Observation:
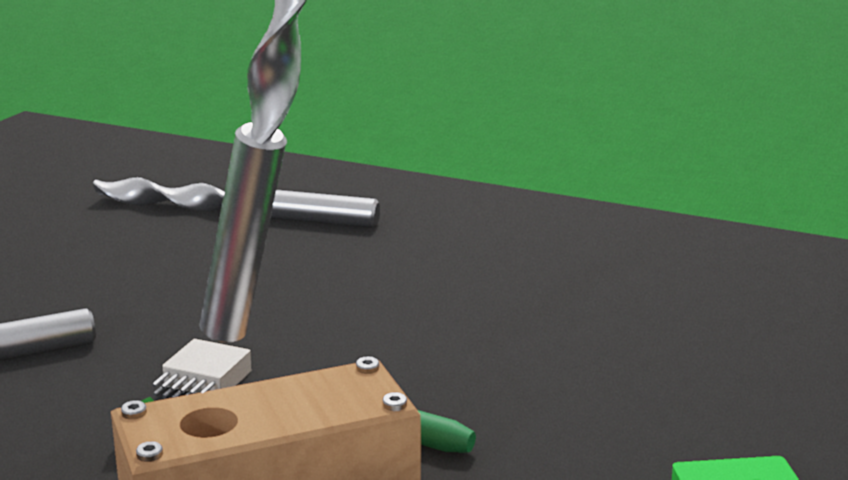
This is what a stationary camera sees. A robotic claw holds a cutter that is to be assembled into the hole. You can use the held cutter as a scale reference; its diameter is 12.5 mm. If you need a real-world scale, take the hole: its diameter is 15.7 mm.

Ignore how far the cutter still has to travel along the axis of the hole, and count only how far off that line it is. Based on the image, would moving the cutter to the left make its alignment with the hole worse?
No
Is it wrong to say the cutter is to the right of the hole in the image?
No
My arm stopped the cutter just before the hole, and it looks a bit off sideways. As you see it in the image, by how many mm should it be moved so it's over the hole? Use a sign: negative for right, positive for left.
+5.3 mm
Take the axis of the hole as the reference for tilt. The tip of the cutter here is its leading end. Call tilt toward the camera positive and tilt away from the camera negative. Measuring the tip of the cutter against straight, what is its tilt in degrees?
-9°
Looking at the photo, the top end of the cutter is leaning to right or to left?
right
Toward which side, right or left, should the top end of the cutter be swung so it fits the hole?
left
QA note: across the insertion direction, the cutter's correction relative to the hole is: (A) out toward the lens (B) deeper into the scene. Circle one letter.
A
